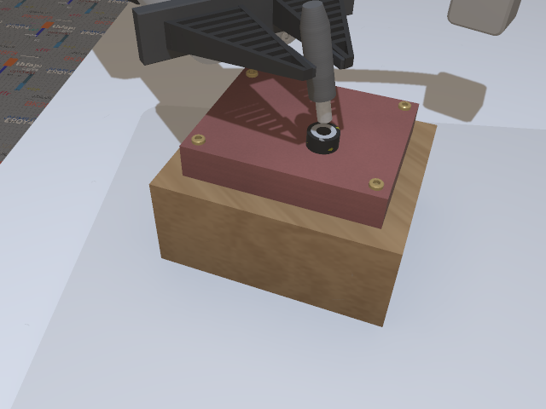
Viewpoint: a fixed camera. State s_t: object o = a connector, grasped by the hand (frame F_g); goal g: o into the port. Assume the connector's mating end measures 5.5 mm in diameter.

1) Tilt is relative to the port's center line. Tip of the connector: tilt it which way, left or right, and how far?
10° to the left
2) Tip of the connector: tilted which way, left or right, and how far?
10° to the right
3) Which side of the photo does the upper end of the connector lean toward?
The left.
